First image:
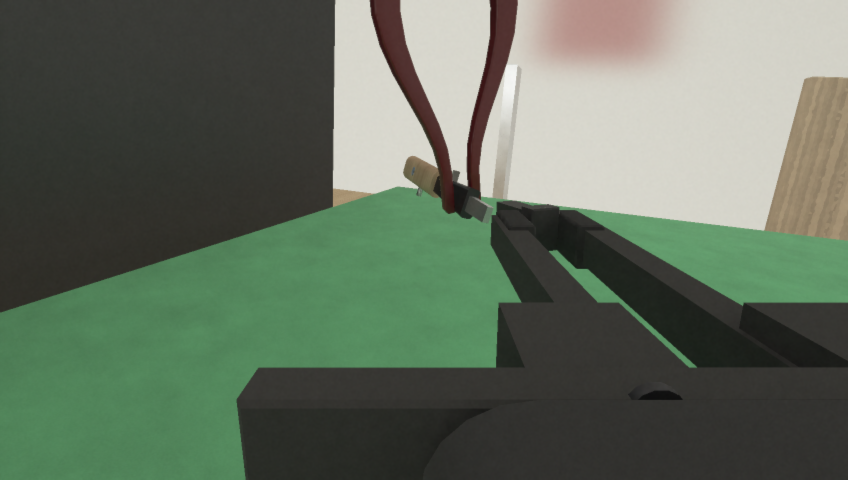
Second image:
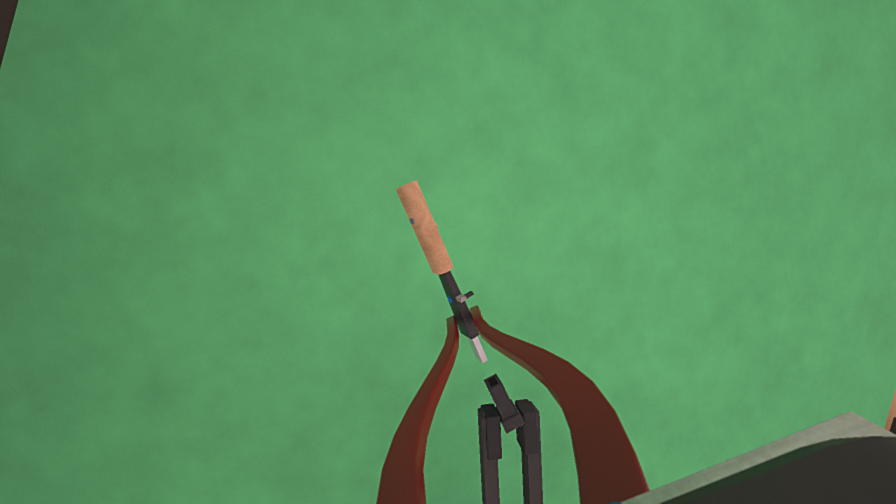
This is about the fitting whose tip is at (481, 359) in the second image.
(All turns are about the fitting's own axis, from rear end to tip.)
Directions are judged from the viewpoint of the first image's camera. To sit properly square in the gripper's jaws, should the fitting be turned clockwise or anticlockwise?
Anticlockwise

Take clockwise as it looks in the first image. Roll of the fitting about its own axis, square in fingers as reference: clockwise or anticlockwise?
Clockwise

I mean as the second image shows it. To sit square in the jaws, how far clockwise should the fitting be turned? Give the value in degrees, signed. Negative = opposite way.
+24
